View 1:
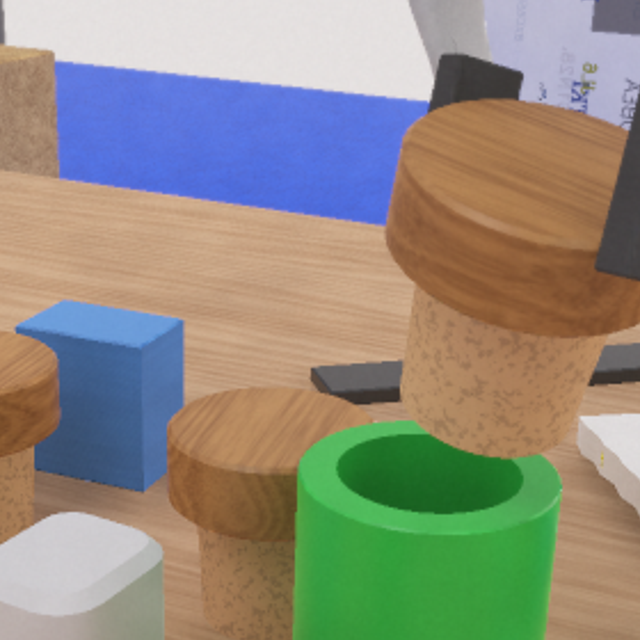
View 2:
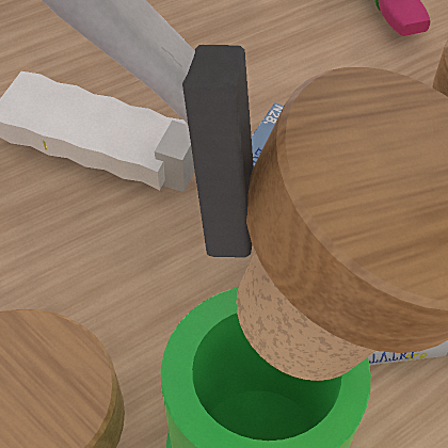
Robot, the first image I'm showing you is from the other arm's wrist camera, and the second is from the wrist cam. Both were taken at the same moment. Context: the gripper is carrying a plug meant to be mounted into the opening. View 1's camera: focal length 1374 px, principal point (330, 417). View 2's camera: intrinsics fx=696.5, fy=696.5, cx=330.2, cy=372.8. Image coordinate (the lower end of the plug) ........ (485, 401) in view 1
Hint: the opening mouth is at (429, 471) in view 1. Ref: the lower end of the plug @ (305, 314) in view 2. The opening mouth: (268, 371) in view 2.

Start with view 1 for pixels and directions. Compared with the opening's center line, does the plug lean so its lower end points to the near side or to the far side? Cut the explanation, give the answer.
far side

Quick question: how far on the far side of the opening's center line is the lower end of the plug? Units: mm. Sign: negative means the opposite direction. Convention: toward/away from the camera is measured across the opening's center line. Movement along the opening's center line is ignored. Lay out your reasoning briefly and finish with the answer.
View 1: lower end at (485, 401), opening at (429, 471)
View 2: lower end at (305, 314), opening at (268, 371)
Let g be the gap along the axis, d the offset away from view 1's camera, and s the offset to the right in view 1
s ≈ 8.8 mm
In view 1 it looks 12.7 mm out along the axis: 0.91 g + 0.42 d - 0.01 s = 12.7
In view 2 it looks 6.2 mm across the axis (right is positive): -0.86 d + 0.51 s = 6.2
Solving: g = 15.0 mm, d = -2.0 mm
=> -2.0

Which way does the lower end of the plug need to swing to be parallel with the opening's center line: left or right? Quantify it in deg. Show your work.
Lower end at (485, 401)
30 mm back along its center line: (526, 253)
If it were straight, that would be at (500, 232)
The difference has a component of 26.3 px right
At about 6.25 px/mm, that's 26.3 / 6.25 = 4.2 mm
Its top leans asin(4.2 / 30) = 8° that way, so its lower end points left
=> 8 degrees right

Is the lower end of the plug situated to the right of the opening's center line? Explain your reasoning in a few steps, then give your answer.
Lower end at (485, 401), opening at (429, 471)
Gap along the axis ≈ 15.0 mm
Pushed straight in, it lands at (478, 480)
Its miss has a component of 49.8 px right
Scale that way ≈ 5.66 px/mm
Offset = 49.8 / 5.66 = 8.8 mm
=> yes
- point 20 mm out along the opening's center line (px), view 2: (274, 324)
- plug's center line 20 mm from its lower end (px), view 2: (346, 264)
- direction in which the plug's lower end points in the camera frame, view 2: [-0.41, 0.40, 0.82]
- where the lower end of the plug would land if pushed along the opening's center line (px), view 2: (298, 349)

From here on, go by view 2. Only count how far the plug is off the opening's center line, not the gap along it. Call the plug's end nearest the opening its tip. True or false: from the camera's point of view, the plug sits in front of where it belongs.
False

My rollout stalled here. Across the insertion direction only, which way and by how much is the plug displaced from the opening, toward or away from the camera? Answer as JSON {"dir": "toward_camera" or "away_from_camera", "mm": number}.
{"dir": "away_from_camera", "mm": 6.8}
